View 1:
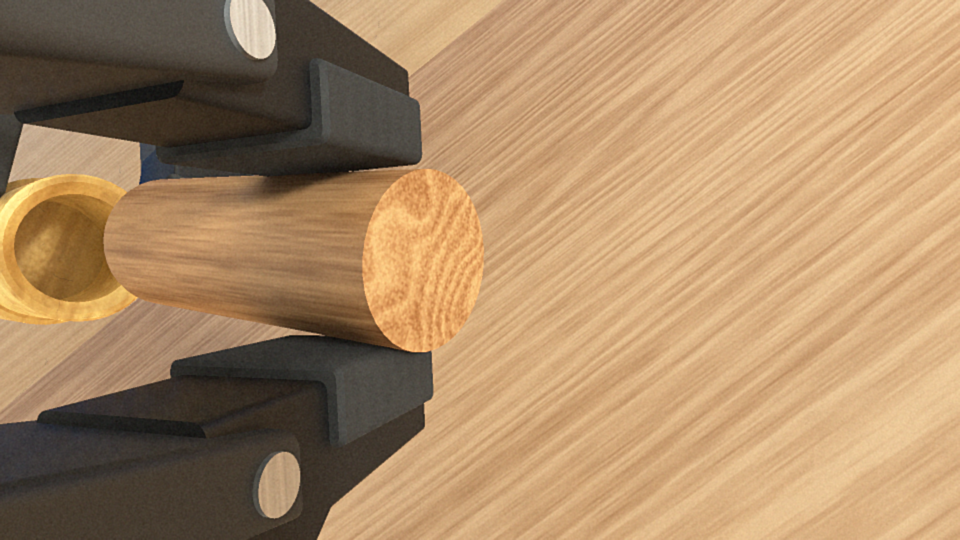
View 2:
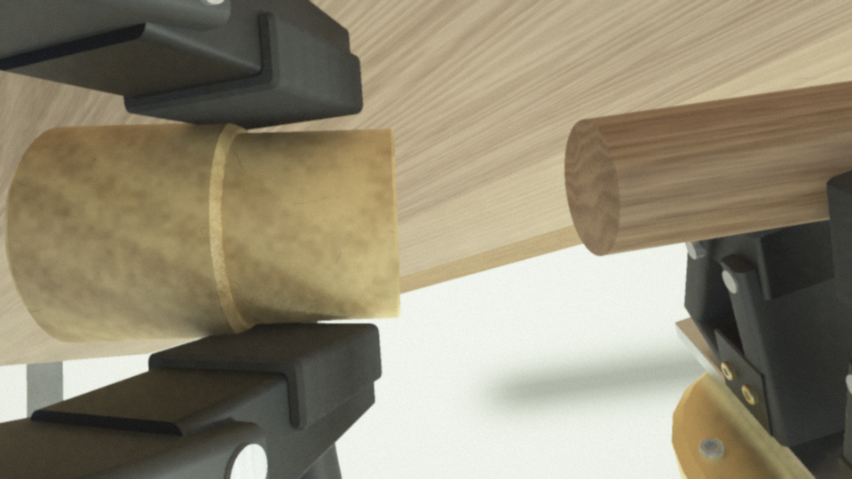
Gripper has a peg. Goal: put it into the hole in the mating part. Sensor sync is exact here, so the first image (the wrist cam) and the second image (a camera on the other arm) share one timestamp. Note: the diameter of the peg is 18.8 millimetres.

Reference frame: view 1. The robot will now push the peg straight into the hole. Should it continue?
No. Tilt the peg's rear end 5.0° toward the top of the picture and 5.0° nearer to the camera, pivoting on its tip. Move the peg 0.40 cm nearer to the camera. Then push it straight in.
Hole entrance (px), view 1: (82,247)
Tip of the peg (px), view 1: (169,242)
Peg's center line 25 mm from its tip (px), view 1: (269,249)
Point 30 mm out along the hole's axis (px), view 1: (150,240)
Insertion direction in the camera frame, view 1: [-0.73, 0.00, 0.68]
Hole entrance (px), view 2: (397,223)
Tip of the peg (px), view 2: (589,188)
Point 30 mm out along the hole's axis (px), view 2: (612,215)
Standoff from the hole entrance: 2.64 cm
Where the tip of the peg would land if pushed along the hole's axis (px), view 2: (396,195)
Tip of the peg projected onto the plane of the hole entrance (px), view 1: (107,248)
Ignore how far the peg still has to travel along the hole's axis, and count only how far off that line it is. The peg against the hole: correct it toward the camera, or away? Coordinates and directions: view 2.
away
